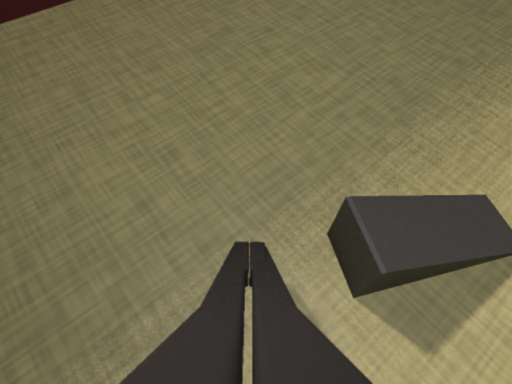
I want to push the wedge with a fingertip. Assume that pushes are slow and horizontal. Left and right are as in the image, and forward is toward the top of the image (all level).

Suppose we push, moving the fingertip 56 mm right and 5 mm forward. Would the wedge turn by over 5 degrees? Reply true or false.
false
